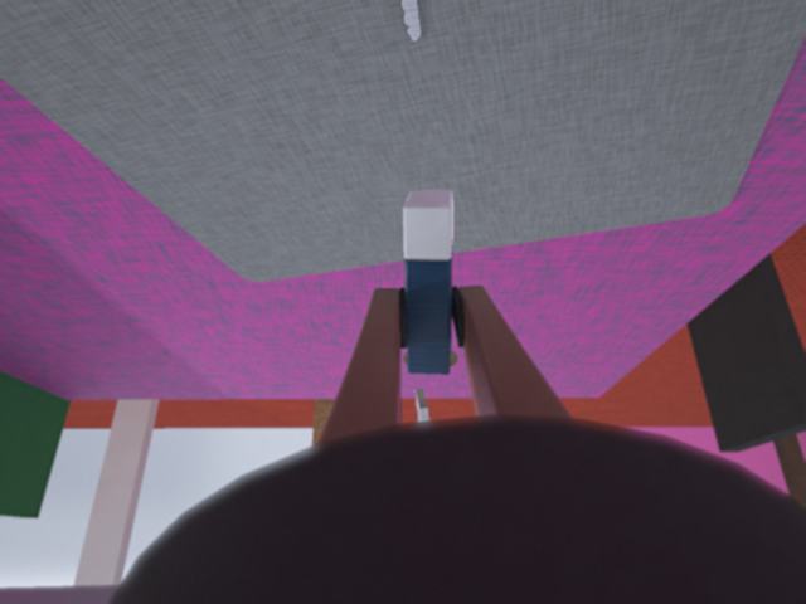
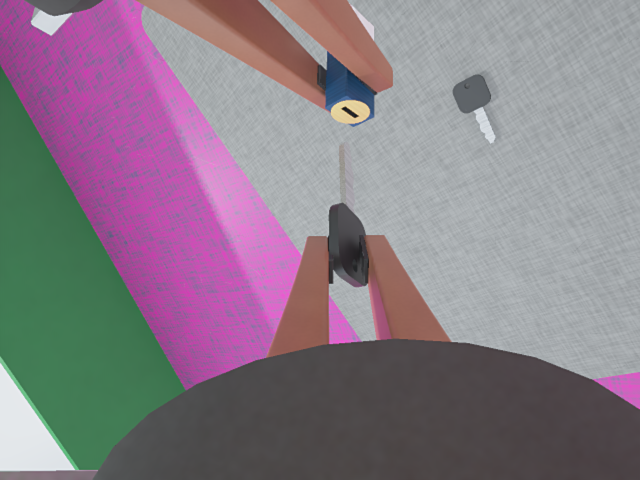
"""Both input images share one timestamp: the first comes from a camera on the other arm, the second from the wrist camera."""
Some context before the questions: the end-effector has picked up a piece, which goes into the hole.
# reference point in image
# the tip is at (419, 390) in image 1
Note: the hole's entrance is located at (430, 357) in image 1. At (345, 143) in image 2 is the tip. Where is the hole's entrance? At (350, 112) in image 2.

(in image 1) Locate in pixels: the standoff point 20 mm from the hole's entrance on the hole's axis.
(430, 424)
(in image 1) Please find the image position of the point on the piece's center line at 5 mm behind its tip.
(421, 407)
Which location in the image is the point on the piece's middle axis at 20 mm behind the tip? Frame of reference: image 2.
(347, 194)
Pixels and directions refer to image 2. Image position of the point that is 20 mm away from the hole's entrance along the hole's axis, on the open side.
(349, 164)
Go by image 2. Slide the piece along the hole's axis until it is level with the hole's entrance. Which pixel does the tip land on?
(346, 117)
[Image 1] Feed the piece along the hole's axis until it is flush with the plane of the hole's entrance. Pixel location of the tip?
(418, 354)
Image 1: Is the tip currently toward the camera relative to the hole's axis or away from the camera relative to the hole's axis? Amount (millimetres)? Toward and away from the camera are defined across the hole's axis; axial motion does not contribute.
Away, 1.5 mm
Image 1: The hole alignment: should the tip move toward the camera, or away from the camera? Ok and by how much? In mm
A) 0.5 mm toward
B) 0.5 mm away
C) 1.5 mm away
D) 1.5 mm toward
D
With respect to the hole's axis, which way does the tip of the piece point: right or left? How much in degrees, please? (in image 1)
Left, 6°
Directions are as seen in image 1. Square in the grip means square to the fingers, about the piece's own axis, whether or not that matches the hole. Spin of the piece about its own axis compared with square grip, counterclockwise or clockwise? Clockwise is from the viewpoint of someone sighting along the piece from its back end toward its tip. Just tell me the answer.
Counterclockwise
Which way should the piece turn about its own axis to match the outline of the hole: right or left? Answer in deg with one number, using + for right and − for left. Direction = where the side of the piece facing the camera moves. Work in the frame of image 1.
-17
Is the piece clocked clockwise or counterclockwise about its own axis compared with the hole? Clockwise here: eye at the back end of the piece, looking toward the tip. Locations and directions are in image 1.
Clockwise
